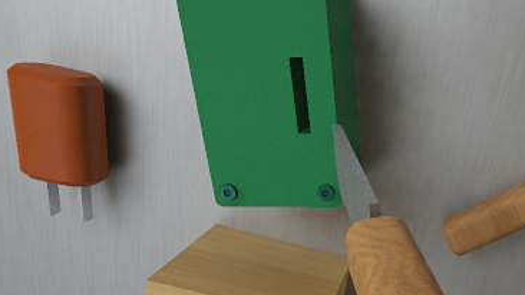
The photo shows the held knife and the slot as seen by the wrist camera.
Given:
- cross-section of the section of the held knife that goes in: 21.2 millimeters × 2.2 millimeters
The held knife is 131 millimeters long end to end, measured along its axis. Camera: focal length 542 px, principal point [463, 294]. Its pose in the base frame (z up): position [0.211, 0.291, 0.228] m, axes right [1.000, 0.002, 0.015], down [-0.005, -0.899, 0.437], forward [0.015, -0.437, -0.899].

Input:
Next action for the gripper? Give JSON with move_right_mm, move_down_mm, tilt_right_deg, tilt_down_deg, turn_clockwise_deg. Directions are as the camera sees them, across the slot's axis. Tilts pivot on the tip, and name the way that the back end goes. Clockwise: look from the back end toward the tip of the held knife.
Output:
{"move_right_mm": -12.3, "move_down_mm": -15.0, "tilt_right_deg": -18, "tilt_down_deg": -10, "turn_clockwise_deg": 0}

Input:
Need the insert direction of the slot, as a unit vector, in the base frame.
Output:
[0.00, 0.00, -1.00]

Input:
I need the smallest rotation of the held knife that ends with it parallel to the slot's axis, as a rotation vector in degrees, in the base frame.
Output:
[-10, -19, 0]

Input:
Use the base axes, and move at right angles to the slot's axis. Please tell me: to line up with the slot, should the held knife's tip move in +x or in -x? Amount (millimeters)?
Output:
-x, 12.4 mm

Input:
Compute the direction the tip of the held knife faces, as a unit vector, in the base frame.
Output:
[-0.32, 0.17, -0.93]
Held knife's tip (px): [336, 150]
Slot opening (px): [300, 96]
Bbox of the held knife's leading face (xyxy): [332, 124, 340, 175]
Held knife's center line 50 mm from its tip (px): [367, 223]
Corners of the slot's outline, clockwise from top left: [288, 57], [302, 57], [311, 133], [298, 133]
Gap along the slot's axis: 11.4 mm
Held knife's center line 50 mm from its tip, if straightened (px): [294, 193]
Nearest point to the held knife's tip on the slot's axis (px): [290, 100]
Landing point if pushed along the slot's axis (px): [343, 144]
